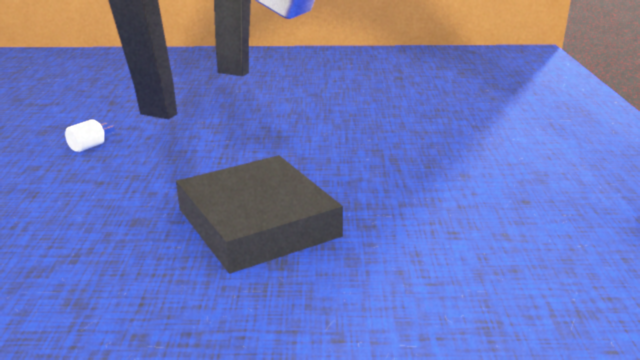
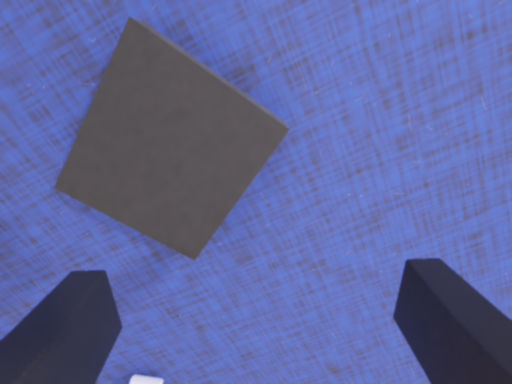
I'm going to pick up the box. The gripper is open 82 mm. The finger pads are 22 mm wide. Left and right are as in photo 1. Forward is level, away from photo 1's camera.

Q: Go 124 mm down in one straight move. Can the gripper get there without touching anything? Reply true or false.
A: false
